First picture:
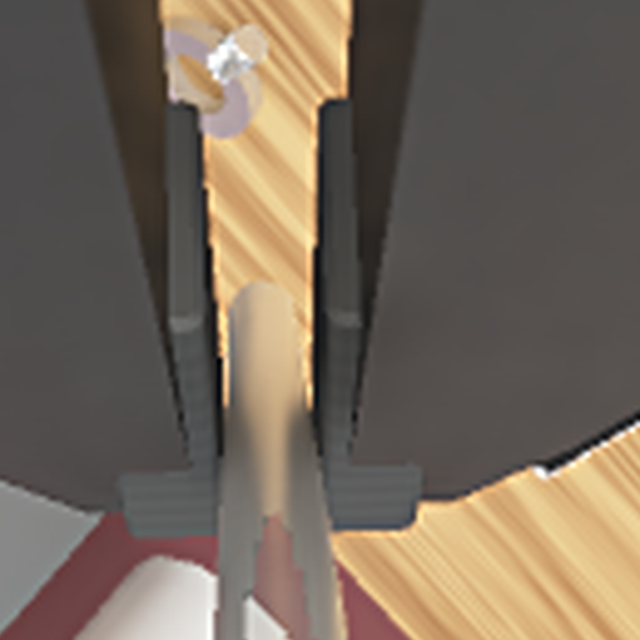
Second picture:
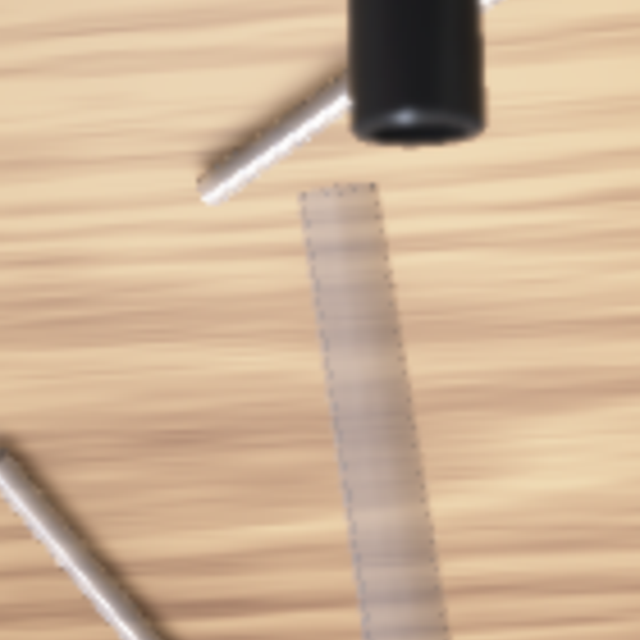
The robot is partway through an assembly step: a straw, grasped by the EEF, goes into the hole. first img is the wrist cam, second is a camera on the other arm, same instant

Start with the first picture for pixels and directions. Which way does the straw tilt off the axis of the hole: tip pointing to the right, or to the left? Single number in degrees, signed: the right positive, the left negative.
+1

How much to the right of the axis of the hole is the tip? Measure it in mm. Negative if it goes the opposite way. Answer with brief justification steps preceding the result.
Tip at (262, 314), hole at (130, 317)
Gap along the axis ≈ 1.6 mm
Pushed straight in, it lands at (262, 308)
Its miss has a component of 130.3 px to the right
Scale that way ≈ 11.82 px/mm
Offset = 130.3 / 11.82 = 11.0 mm
Answer: +11.0

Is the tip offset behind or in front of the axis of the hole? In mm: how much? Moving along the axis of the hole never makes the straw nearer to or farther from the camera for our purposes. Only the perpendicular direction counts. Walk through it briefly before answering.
The first picture: tip at (262, 314), hole at (130, 317)
The second picture: tip at (337, 189), hole at (418, 134)
Let g be the gap along the axis, d the offset away from the first picture's camera, and s the offset to the right in the first picture
s ≈ 11.0 mm
In the first picture it looks -2.0 mm out along the axis: 0.32 g + 0.94 d - 0.09 s = -2.0
In the second picture it looks 3.6 mm out along the axis: 0.98 g - 0.13 d + 0.17 s = 3.6
Solving: g = 1.6 mm, d = -1.6 mm
Answer: 1.6 mm in front

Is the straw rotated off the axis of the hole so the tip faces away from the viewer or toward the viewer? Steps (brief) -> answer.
If it were straight, the straw would be seen about 18° from end-on
It's seen about 9° from end-on
Its back end leans 18 - 9 = 9° toward the viewer, so its tip points away from the viewer
Answer: Away
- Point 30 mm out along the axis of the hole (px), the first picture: (109, 451)
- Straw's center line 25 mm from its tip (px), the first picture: (265, 368)
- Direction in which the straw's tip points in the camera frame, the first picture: [-0.03, -0.25, 0.97]
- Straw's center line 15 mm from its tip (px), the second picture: (372, 414)
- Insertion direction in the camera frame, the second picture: [-0.03, -0.94, 0.35]
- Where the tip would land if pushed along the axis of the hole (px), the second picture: (337, 166)

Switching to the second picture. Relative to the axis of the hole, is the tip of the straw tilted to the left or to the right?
Left

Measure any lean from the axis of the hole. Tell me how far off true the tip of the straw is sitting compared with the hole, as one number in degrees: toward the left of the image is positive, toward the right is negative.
8°

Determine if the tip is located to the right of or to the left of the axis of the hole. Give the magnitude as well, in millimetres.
5.4 mm left

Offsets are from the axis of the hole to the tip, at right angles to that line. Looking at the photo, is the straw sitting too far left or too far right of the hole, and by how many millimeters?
Too far left, 5.4 mm
